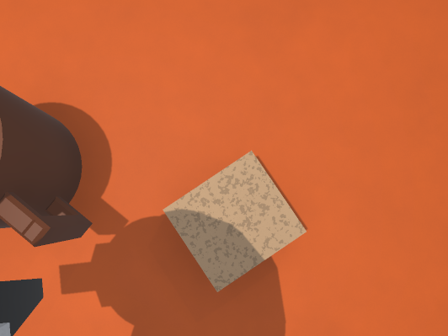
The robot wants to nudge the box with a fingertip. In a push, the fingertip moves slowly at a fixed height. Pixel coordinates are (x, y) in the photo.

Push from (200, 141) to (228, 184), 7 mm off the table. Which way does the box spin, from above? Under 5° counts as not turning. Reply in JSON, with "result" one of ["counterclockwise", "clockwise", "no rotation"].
{"result": "clockwise"}
